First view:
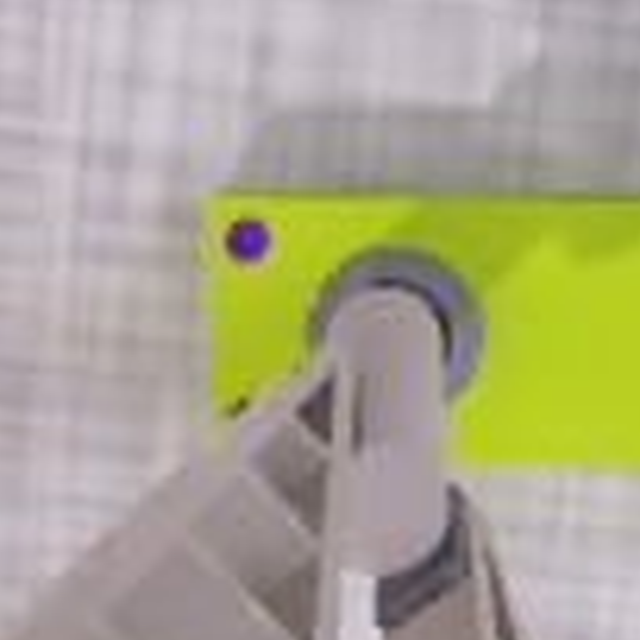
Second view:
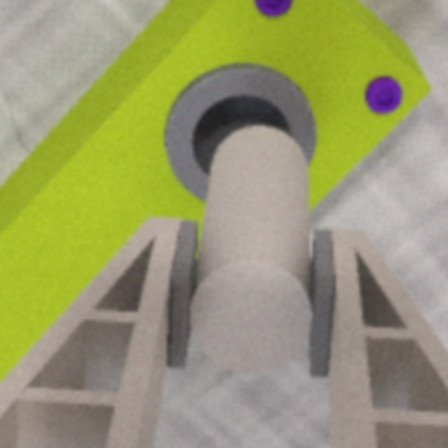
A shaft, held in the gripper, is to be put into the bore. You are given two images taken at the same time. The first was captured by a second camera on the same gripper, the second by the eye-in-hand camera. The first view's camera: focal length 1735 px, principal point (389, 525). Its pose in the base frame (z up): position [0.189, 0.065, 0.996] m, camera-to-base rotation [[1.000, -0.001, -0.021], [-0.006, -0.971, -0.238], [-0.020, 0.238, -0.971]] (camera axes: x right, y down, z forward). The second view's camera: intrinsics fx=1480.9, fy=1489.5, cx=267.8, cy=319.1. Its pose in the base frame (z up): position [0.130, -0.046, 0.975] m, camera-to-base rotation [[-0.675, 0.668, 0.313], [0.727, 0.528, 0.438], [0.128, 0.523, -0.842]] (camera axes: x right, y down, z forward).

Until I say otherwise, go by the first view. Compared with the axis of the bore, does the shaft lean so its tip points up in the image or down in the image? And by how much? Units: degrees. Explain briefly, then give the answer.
Tip at (384, 342)
50 mm back along its center line: (375, 509)
If it were straight, that would be at (372, 414)
The difference has a component of 97.1 px down in the image
At about 10.28 px/mm, that's 97.1 / 10.28 = 9.4 mm
Its rear end leans asin(9.4 / 50) = 11° that way, so its tip points up in the image
Final answer: up, 11 degrees
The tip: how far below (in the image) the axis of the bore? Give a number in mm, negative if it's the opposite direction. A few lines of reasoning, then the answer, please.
Tip at (384, 342), bore at (393, 338)
Gap along the axis ≈ 10.7 mm
Pushed straight in, it lands at (386, 330)
Its miss has a component of 7.8 px up in the image
Scale that way ≈ 7.78 px/mm
Offset = 7.8 / 7.78 = 1.0 mm
Final answer: -1.0
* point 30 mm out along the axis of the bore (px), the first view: (388, 374)
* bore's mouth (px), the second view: (241, 141)
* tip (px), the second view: (259, 172)
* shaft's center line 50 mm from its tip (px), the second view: (250, 317)
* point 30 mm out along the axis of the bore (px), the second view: (267, 237)
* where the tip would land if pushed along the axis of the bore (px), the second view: (250, 141)
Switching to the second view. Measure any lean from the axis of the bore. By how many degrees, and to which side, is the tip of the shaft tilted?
6° to the right
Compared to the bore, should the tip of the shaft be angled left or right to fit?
Left.
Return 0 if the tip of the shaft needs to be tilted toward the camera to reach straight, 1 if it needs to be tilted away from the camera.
0
